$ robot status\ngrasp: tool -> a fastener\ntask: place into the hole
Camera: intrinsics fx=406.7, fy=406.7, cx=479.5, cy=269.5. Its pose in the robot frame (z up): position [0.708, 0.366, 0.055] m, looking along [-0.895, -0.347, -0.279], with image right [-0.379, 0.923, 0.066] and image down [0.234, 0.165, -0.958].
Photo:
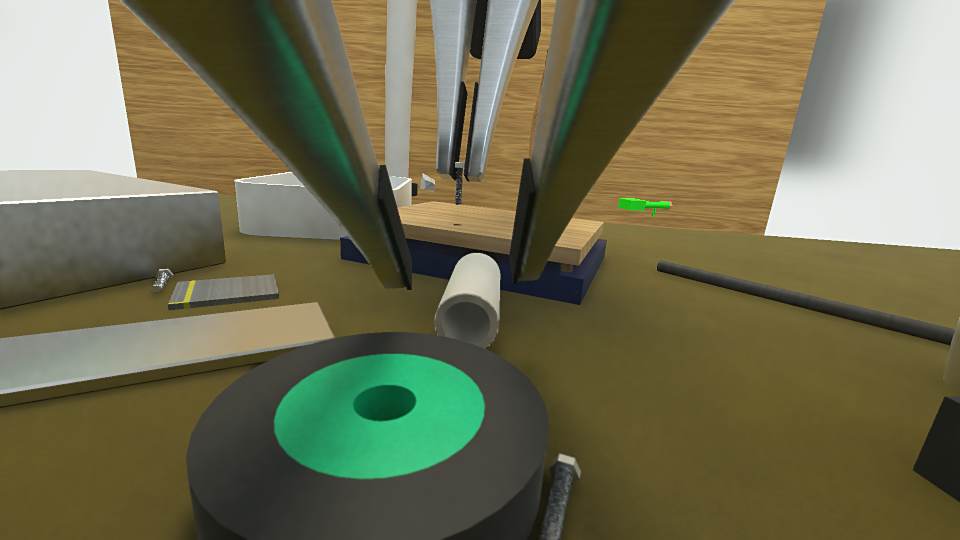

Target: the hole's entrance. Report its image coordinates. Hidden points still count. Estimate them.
(457, 224)
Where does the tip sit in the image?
(458, 204)
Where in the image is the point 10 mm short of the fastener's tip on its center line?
(459, 180)
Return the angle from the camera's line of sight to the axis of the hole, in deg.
80
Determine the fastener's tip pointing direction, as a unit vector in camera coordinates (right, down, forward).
[-0.07, 0.96, 0.28]
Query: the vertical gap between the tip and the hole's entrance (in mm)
11.8
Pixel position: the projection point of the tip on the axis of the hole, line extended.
(458, 199)
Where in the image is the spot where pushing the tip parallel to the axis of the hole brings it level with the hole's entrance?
(456, 231)
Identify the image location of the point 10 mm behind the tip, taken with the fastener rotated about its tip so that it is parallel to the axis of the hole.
(459, 180)
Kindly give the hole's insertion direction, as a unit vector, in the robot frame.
[0.00, 0.00, -1.00]
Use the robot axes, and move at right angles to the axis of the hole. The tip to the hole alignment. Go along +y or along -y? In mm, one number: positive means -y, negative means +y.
7.3
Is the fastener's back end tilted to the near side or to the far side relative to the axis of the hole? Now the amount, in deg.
Can't tell exactly from this view: somewhere between 11 deg to the near side and 25 deg to the far side. A closer look or another angle would help.
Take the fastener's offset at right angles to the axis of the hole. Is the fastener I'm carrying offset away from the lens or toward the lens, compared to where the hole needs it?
It's offset toward the lens.
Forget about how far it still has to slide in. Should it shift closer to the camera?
No
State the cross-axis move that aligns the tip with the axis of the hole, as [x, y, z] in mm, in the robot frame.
[-15.9, -7.3, 0.0]
